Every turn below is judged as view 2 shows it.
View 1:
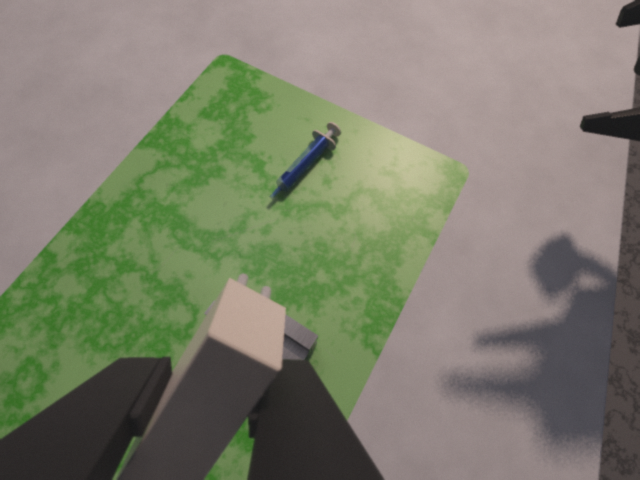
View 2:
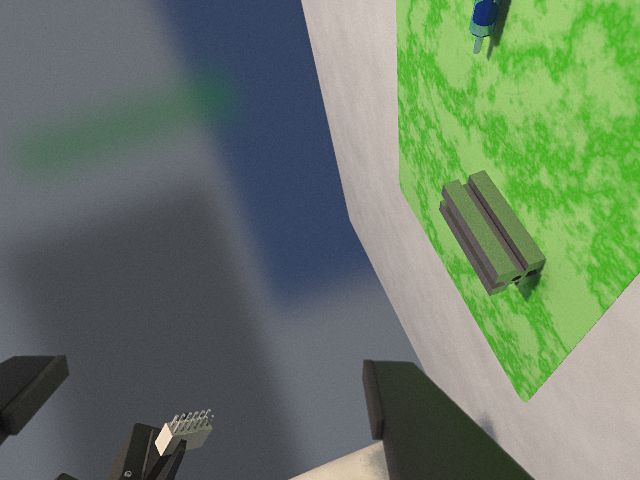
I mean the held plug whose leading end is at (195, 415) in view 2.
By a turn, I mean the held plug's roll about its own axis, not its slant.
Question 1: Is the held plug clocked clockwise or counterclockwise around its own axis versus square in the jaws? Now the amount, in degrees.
31° counterclockwise
